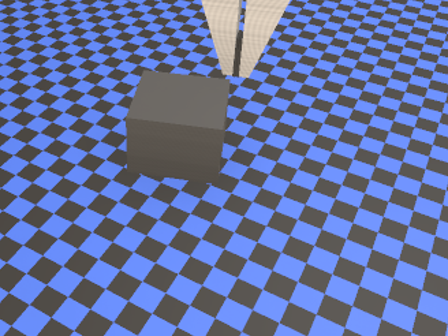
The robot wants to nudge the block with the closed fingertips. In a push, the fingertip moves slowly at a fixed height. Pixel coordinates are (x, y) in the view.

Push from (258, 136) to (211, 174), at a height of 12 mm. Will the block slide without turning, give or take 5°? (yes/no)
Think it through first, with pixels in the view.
In the view, it goes mostly left.
The center of mass is at (179, 125). Projected to the push's height, it's at (178, 135).
The push's line passes below the center of mass.
Pushing left, below the center of mass, turns it clockwise.
Answer: no
